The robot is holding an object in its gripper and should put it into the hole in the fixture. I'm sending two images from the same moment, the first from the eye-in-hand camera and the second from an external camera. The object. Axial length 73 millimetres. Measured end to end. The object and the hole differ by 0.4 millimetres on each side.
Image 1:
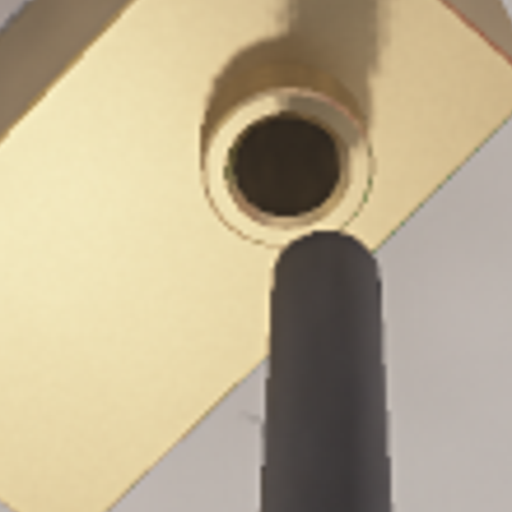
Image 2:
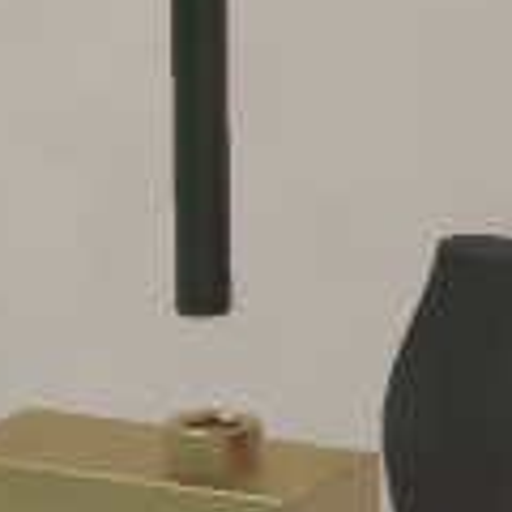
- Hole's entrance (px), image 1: (288, 171)
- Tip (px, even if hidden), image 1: (326, 276)
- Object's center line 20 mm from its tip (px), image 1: (326, 395)
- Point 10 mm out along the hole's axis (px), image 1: (295, 217)
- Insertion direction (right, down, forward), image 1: [0.00, -0.31, 0.95]
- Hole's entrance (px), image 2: (213, 421)
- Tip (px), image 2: (203, 313)
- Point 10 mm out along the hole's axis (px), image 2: (213, 356)
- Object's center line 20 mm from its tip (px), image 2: (201, 180)
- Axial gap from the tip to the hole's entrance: 17.2 mm
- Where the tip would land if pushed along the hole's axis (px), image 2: (203, 424)
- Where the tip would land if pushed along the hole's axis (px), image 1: (311, 192)
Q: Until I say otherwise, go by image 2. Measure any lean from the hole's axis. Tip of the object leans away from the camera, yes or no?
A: No
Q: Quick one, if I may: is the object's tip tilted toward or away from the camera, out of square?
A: Toward
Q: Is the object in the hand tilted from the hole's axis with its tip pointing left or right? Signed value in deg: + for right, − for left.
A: +1
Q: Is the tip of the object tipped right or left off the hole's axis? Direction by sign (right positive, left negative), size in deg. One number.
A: +1
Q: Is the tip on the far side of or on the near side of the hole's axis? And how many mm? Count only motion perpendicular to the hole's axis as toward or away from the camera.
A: 2.4 mm to the near side
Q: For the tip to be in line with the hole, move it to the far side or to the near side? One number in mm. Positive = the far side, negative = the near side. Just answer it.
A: +2.4
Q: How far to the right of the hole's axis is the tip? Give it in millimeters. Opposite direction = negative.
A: -1.4
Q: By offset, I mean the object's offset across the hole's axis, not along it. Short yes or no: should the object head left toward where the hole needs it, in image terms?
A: No
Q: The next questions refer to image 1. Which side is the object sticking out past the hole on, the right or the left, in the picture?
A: right
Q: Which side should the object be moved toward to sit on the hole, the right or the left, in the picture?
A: left
